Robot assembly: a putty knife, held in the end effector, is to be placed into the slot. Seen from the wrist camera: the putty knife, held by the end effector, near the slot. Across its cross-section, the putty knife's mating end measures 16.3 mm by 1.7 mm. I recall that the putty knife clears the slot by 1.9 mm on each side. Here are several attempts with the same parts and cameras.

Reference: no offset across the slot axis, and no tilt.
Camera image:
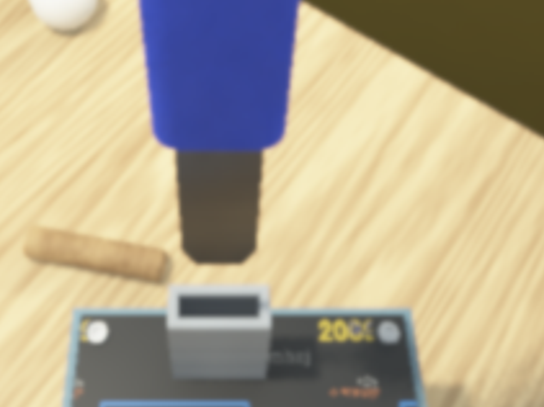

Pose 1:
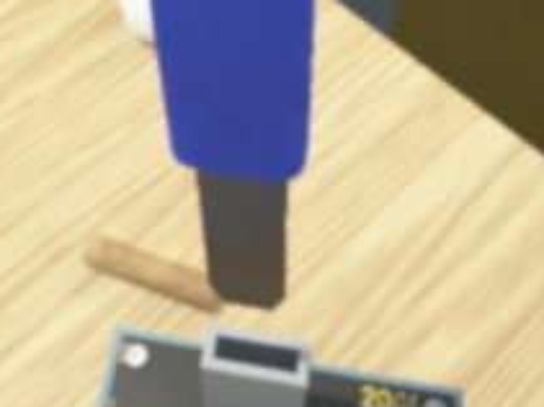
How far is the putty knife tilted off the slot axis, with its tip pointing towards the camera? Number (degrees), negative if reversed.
3
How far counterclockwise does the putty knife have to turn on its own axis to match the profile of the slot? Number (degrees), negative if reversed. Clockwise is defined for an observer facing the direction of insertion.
2
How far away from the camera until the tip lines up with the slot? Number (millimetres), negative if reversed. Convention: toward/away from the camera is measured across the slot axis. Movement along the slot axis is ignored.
0
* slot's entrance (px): (256, 353)

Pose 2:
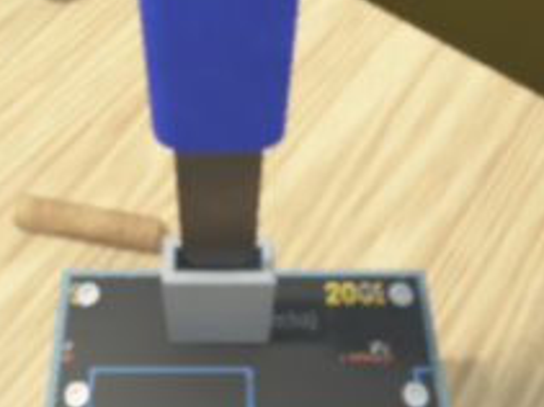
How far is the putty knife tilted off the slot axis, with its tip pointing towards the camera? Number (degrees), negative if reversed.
0
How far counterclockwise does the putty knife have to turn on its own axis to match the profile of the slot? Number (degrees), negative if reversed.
0
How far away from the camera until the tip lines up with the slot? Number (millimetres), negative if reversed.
1
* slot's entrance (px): (218, 258)

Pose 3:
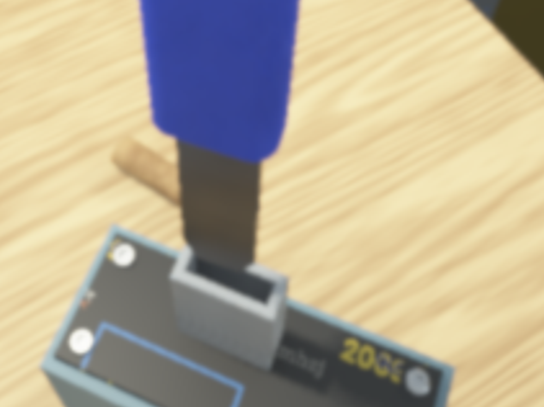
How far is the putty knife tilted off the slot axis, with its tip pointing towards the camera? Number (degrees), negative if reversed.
2
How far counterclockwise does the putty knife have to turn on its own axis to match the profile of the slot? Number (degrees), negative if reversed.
-3
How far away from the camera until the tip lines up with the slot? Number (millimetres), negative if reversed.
-1
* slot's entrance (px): (230, 276)

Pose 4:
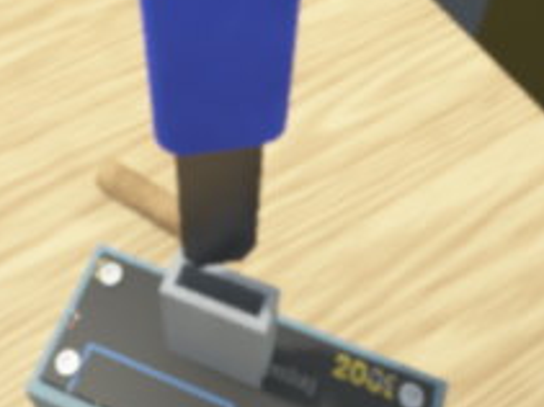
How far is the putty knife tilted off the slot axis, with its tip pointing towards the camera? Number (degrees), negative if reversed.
0
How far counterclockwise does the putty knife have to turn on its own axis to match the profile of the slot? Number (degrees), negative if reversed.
-30
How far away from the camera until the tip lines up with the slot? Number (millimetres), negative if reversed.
-4
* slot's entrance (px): (220, 289)

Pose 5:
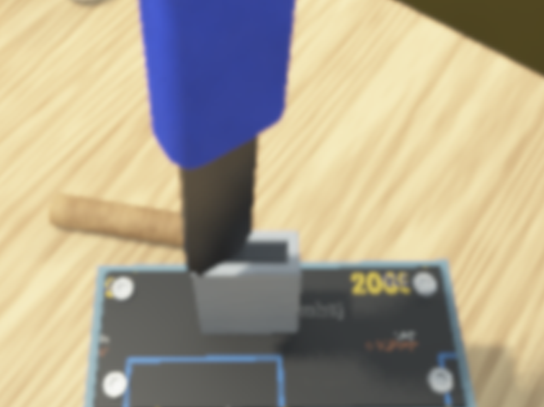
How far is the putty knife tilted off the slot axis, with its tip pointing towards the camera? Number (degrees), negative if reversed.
0
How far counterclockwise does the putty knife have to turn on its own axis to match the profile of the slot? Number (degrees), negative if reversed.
-31
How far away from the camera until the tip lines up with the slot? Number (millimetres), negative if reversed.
6
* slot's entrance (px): (246, 252)
